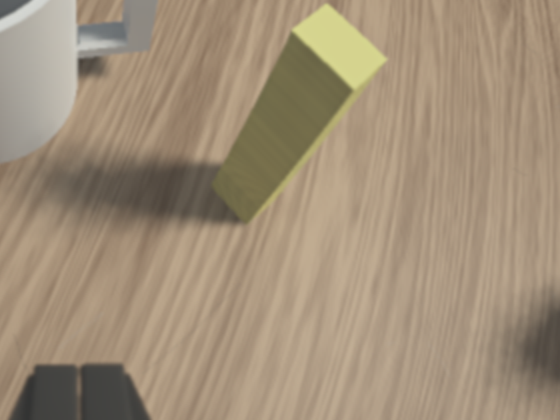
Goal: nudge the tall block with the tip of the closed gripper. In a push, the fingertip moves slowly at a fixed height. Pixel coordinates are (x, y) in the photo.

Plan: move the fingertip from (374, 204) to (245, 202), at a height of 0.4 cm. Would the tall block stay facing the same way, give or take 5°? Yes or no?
No
